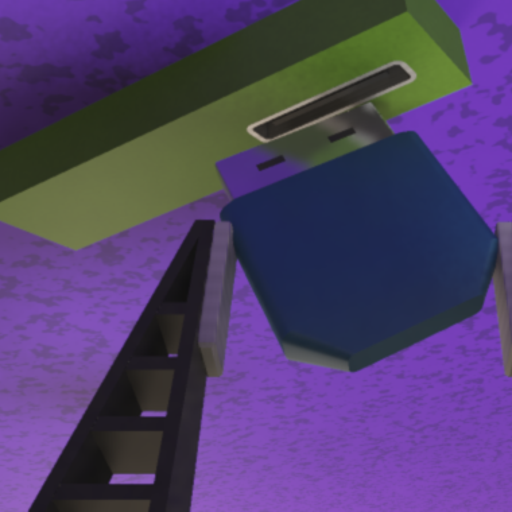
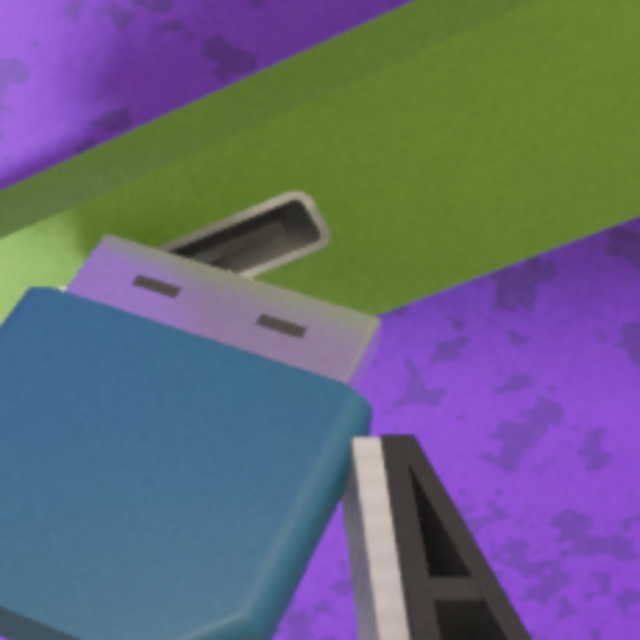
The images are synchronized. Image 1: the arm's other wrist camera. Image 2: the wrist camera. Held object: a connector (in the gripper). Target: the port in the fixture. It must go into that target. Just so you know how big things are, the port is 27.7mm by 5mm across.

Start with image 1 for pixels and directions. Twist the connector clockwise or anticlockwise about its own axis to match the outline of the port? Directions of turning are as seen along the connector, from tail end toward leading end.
Anticlockwise

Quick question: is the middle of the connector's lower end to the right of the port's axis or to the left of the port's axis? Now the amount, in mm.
Left, 5.9 mm

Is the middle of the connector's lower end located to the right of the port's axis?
No

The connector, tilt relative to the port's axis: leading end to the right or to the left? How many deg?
Left, 19.7 degrees

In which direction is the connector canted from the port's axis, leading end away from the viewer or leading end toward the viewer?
Away

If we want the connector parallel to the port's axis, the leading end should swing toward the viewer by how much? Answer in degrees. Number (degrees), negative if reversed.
12.0

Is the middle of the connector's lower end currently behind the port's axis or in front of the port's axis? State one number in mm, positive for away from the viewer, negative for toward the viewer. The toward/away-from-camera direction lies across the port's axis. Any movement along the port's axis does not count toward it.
1.8

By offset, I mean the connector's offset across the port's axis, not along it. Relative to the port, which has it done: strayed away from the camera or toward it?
away
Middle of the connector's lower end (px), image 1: (296, 139)
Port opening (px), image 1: (329, 103)
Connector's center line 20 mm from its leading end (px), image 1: (352, 228)
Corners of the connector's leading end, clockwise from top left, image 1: (213, 161), (372, 100), (373, 119), (218, 180)
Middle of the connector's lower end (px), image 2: (238, 289)
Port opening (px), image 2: (178, 272)
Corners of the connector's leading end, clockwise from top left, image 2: (104, 230), (383, 317), (379, 350), (106, 264)
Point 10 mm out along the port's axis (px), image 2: (168, 333)
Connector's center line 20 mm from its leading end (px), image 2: (141, 447)
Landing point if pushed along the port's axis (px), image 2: (241, 260)
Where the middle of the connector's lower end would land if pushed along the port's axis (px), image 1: (293, 113)
